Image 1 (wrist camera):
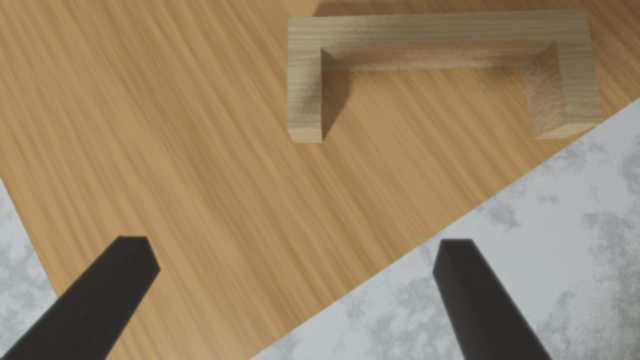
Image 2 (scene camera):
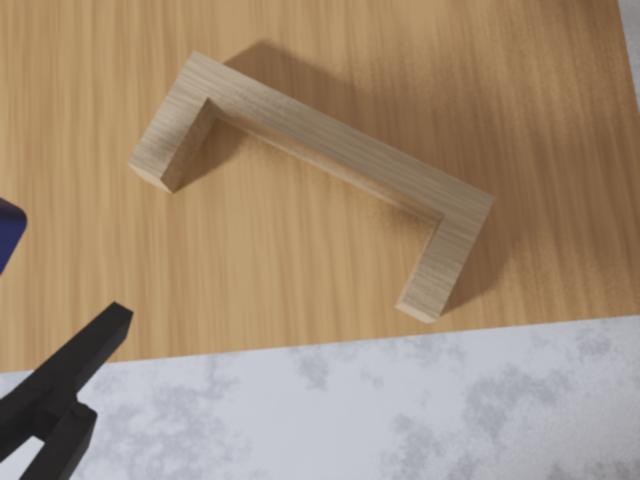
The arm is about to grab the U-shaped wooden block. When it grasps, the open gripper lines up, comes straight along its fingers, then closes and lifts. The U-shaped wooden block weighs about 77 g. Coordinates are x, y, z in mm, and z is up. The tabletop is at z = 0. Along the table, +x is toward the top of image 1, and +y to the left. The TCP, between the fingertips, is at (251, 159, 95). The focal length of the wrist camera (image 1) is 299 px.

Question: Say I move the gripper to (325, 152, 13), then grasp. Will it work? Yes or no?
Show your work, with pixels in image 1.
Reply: Open fingertips: (256, 111) and (391, 110)
Their height above the table: 13 mm
Way in: clear.
The fingers overlap it by 22 mm from their tips.
Width at the pads: 18 mm
Once gripped, the pads press on it head-on.
Weight: about 77 g
Center of mass: (428, 61)
The pads can hold that.
Answer: Yes
